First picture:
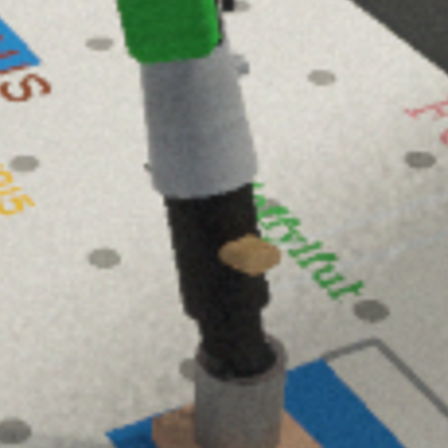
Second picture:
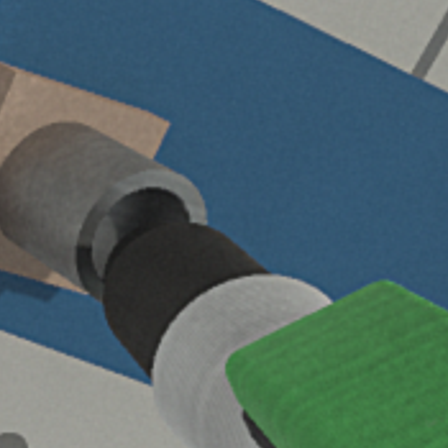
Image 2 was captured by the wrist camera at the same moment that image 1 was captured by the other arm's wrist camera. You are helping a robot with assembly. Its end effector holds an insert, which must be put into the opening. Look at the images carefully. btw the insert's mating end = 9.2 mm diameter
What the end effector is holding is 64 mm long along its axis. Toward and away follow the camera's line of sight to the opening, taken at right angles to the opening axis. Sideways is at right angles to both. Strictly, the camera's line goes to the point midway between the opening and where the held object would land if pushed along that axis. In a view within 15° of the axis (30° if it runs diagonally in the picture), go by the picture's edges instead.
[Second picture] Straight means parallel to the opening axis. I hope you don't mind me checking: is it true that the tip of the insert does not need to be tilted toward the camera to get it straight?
No
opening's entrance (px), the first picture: (241, 355)
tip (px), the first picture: (233, 343)
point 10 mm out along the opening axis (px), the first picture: (244, 301)
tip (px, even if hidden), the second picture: (154, 270)
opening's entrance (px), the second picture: (141, 240)
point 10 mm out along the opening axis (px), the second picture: (204, 278)
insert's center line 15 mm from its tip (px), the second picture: (205, 322)
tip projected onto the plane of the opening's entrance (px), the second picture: (135, 258)
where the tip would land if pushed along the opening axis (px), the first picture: (232, 360)
